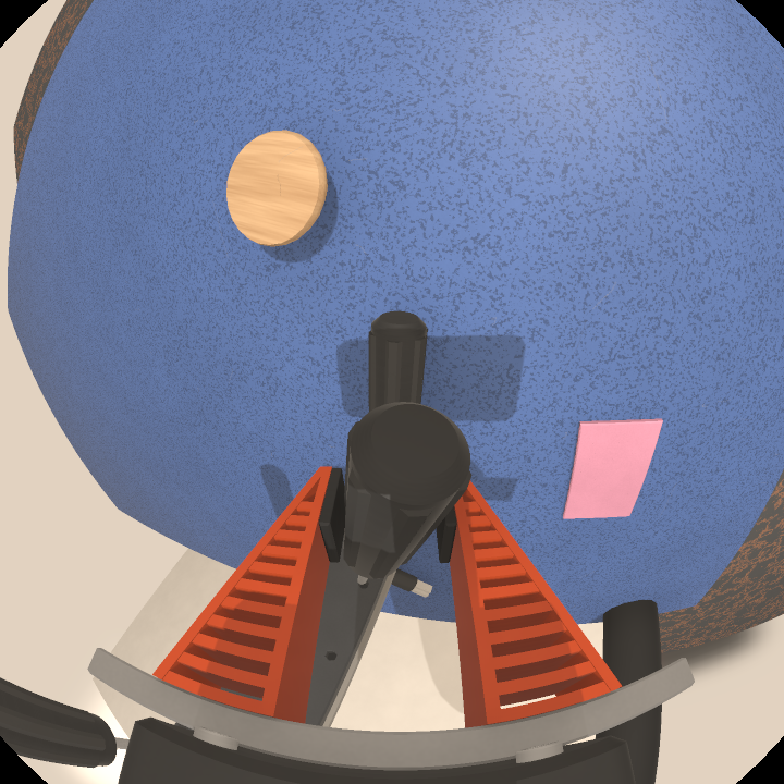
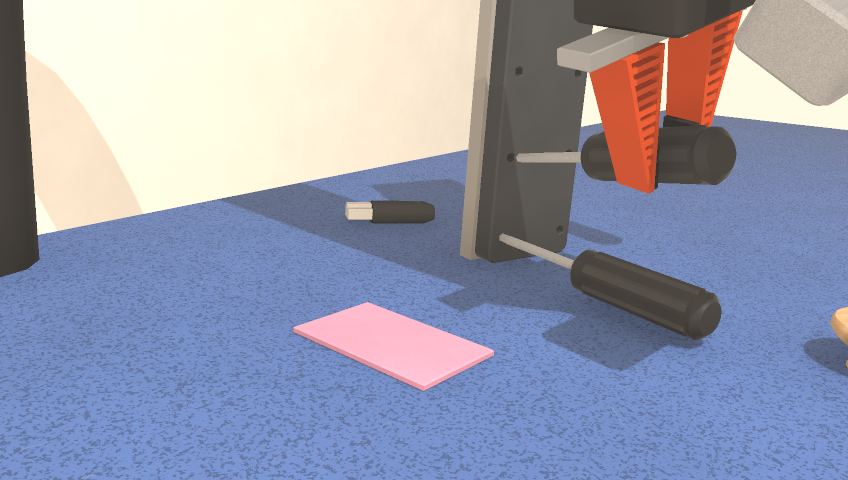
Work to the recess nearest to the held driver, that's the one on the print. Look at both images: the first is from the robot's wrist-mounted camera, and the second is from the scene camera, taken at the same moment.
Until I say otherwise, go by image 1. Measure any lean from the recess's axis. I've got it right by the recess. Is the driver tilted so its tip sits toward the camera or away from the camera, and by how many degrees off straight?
Tip away from the camera, 14°

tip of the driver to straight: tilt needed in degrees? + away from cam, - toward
-14°

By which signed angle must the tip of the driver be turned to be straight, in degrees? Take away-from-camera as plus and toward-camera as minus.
-14°

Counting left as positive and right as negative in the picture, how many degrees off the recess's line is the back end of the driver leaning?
-5°
